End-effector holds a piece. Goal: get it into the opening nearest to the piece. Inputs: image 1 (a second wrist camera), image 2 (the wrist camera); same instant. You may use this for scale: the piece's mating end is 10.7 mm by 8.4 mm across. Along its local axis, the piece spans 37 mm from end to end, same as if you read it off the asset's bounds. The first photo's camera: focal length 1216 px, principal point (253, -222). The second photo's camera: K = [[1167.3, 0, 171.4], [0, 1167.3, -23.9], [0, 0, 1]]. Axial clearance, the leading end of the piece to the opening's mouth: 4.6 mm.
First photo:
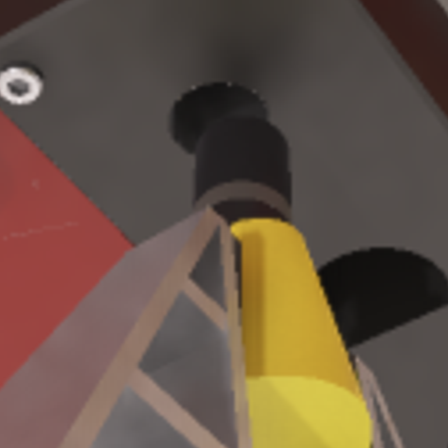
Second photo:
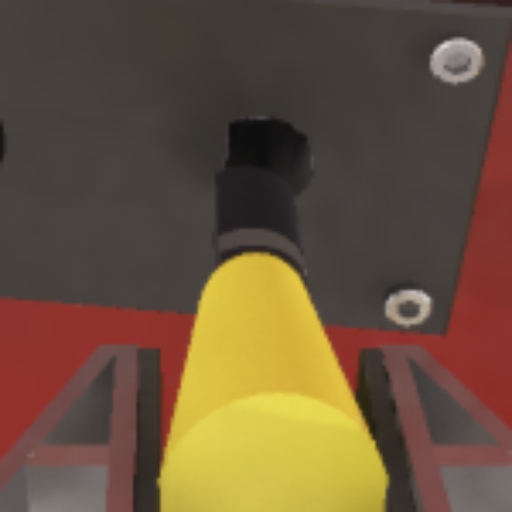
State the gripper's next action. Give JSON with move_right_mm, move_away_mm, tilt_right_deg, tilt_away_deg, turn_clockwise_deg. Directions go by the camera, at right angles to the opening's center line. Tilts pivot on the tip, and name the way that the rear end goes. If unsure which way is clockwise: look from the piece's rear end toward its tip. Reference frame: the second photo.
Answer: {"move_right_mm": 1.6, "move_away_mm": -2.0, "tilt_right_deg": -3, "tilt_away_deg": 0, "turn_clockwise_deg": 3}

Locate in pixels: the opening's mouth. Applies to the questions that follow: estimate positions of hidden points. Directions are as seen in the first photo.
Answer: (219, 122)

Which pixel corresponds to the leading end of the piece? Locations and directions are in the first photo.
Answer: (242, 151)

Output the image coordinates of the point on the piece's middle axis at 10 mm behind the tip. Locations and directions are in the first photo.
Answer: (242, 217)

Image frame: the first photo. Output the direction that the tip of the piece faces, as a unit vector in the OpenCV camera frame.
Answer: [0.00, -0.43, 0.90]

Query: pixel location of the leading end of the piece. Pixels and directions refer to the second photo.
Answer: (243, 206)

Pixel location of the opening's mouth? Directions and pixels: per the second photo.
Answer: (258, 164)

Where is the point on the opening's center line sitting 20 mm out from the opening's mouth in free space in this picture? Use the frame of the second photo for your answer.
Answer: (261, 293)

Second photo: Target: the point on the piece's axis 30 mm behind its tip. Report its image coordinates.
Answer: (264, 437)

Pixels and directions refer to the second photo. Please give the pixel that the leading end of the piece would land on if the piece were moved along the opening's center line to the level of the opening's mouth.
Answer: (243, 179)

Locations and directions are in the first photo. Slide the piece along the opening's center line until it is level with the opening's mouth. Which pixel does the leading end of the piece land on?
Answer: (242, 122)
